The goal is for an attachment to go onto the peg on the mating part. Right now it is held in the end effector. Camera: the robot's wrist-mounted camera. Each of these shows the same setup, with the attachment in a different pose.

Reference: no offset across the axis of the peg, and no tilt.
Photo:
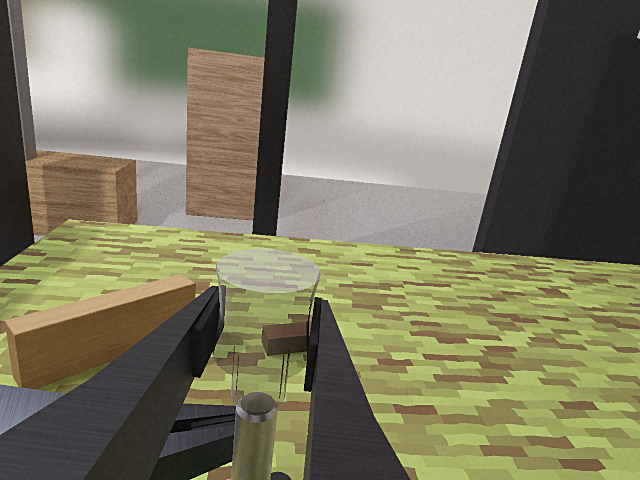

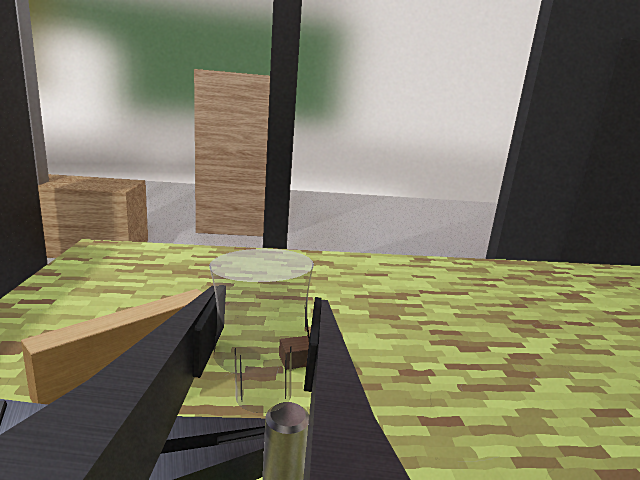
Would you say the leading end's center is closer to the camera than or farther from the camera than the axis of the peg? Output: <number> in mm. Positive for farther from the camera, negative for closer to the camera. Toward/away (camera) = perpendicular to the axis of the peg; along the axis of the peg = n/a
6.1
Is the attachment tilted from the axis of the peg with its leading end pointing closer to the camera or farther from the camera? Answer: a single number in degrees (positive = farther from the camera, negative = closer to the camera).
-3.0
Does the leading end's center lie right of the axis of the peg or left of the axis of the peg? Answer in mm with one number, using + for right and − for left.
-8.8
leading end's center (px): [263, 395]
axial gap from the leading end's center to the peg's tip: 2.3 mm

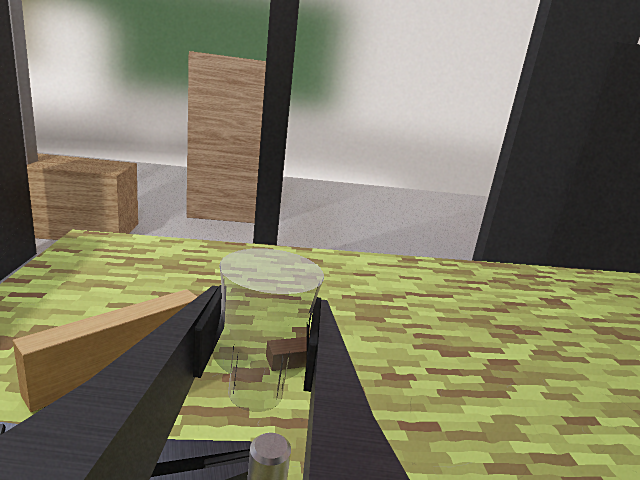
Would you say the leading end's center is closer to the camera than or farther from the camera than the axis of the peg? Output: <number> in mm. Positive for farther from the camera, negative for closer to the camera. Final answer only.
3.1
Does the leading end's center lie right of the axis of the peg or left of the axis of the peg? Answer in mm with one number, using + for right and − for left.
-7.4
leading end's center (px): [255, 392]
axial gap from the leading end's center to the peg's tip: 20.6 mm
